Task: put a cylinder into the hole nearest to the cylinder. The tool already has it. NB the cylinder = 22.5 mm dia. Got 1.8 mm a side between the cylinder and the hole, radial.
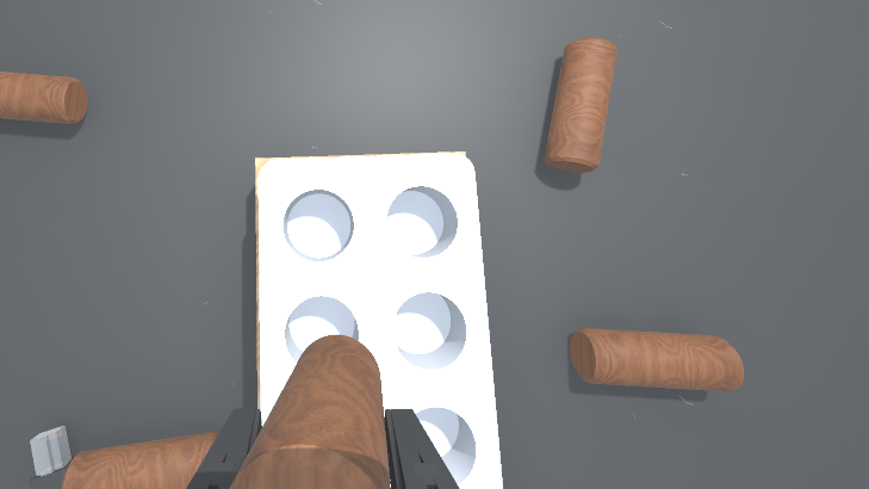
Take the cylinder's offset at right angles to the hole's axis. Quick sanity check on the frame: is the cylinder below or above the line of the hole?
Below
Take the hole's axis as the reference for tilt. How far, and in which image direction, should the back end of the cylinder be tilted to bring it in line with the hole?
6° to the right
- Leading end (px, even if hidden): (338, 377)
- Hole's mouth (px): (321, 334)
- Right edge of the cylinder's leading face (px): (374, 379)
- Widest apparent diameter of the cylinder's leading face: 78 px
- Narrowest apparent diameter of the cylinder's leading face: 72 px
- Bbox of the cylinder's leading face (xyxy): [302, 339, 374, 416]
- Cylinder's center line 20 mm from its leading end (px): (331, 409)
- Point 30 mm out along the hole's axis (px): (321, 360)
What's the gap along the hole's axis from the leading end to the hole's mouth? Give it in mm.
Can't tell exactly when looking along the axis: about 35 to 52 mm. A side view would settle it.
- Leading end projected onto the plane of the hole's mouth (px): (334, 341)
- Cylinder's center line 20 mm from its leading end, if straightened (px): (341, 409)
